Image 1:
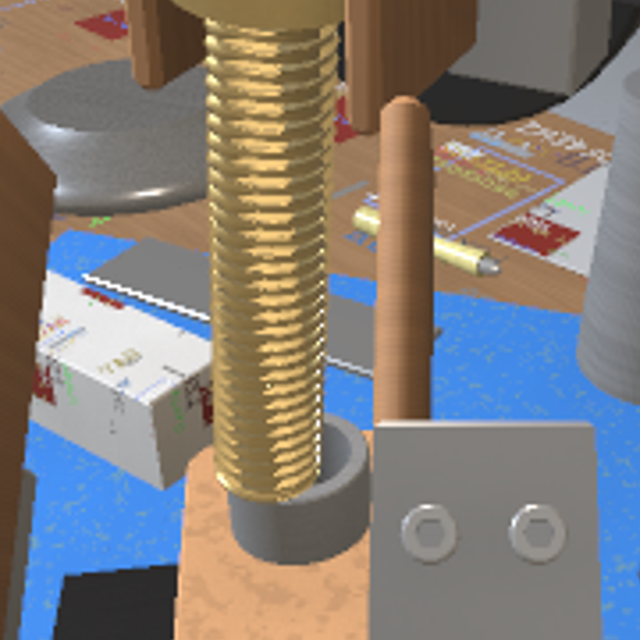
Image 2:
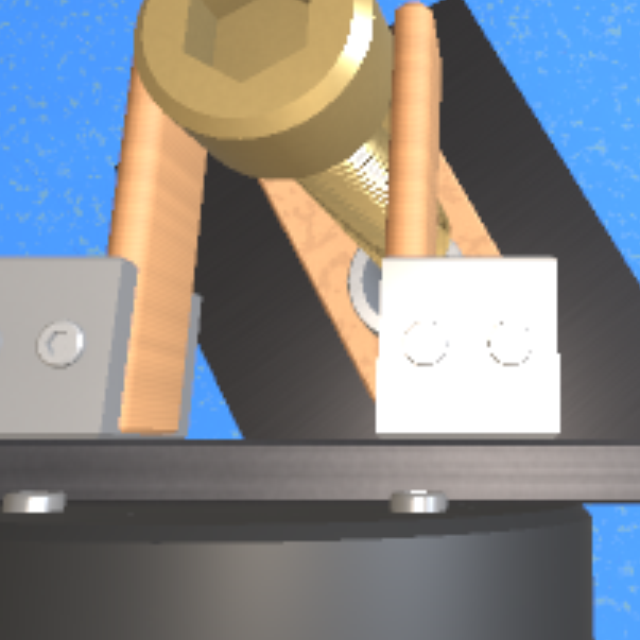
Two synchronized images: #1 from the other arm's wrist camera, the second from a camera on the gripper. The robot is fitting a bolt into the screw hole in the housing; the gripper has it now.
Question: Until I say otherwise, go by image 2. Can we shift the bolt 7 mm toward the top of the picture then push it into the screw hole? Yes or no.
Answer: No. That move goes the wrong way. Swing the bolt's tail end 7 deg right and 2 deg toward the bottom of the picture, pivoting on its tip. Shift the bolt 7 mm toward the bottom of the picture. Then guide it straight in.
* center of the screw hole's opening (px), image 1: (296,453)
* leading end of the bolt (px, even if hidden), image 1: (268,466)
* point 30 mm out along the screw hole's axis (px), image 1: (281,287)
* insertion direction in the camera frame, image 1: [0.01, 0.88, 0.48]
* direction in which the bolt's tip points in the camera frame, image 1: [-0.09, 0.83, 0.55]
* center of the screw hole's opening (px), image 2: (407,279)
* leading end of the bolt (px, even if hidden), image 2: (410,236)
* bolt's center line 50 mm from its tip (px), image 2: (347,151)
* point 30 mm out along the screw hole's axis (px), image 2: (397,249)
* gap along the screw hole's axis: 3 mm
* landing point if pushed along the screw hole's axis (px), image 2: (411,239)
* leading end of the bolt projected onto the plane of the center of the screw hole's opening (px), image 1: (269,482)

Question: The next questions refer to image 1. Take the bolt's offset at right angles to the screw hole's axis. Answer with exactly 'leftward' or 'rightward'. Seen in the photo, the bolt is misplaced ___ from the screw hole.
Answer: leftward

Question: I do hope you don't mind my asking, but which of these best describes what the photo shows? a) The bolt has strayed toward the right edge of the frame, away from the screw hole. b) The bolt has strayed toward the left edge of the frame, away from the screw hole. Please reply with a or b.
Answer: b
